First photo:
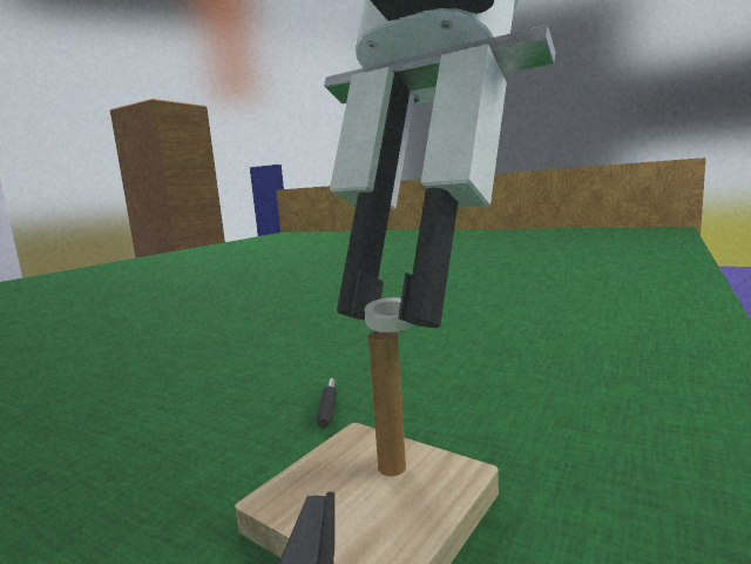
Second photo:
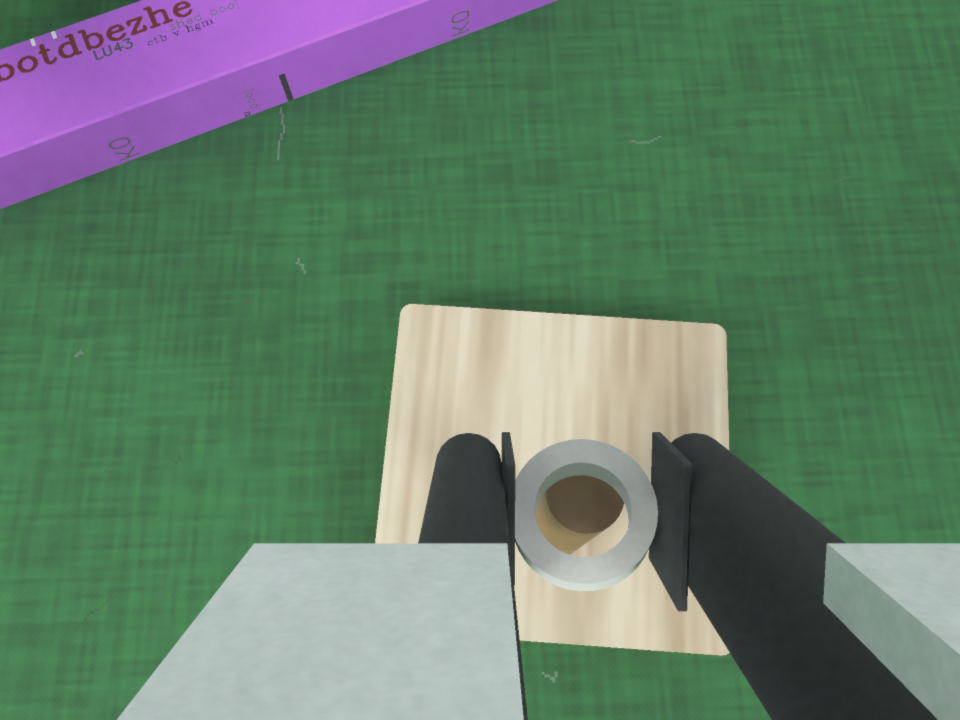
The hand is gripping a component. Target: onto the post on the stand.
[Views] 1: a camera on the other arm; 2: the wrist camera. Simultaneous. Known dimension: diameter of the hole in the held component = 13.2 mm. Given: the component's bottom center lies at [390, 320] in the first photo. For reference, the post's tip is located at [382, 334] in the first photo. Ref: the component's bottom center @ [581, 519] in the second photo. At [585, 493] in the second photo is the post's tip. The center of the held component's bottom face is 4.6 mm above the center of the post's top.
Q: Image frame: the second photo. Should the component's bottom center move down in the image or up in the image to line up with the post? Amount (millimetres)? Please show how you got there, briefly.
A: Bottom at [581, 519], post at [585, 493]
Gap along the axis ≈ 4.6 mm
Pushed straight on, it lands at [578, 523]
Its miss has a component of 29.5 px down in the image
Scale that way ≈ 6.73 px/mm
Offset = 29.5 / 6.73 = 4.4 mm
Final answer: up, 4.4 mm

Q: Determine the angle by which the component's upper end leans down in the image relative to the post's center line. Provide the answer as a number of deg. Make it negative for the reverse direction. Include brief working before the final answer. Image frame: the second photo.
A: Bottom at [581, 519]
10 mm back along its center line: [583, 499]
If it were straight, that would be at [590, 510]
The difference has a component of 11.1 px up in the image
At about 7.63 px/mm, that's 11.1 / 7.63 = 1.5 mm
Its upper end leans asin(1.5 / 10) = 9° that way, so its bottom points down in the image
Final answer: -9

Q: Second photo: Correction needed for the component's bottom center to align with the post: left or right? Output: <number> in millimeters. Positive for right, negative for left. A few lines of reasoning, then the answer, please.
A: Bottom at [581, 519], post at [585, 493]
Gap along the axis ≈ 4.6 mm
Pushed straight on, it lands at [578, 523]
Its miss has a component of 8.4 px left
Scale that way ≈ 6.67 px/mm
Offset = 8.4 / 6.67 = 1.3 mm
Final answer: 1.3

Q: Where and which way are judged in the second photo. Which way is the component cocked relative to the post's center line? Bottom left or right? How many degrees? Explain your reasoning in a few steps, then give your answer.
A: Bottom at [581, 519]
10 mm back along its center line: [583, 499]
If it were straight, that would be at [590, 510]
The difference has a component of 7.0 px left
At about 7.57 px/mm, that's 7.0 / 7.57 = 0.9 mm
Its upper end leans asin(0.9 / 10) = 5° that way, so its bottom points right
Final answer: right, 5°

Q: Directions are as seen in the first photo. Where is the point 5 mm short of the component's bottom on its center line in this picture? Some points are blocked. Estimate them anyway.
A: [389, 309]

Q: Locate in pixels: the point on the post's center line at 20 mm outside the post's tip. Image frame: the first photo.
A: [379, 285]

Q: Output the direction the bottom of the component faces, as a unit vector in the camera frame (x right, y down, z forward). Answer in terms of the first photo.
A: [0.07, 0.93, 0.37]

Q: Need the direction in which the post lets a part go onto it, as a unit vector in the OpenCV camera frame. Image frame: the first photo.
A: [0.07, 0.98, 0.20]

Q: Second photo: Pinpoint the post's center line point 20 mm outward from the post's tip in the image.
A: [605, 470]

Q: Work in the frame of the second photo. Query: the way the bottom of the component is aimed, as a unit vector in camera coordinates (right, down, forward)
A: [0.09, 0.44, 0.89]

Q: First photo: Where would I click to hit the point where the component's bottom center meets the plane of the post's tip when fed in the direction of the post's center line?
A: [391, 331]

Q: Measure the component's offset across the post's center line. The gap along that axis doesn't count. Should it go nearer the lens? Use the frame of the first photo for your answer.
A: Yes
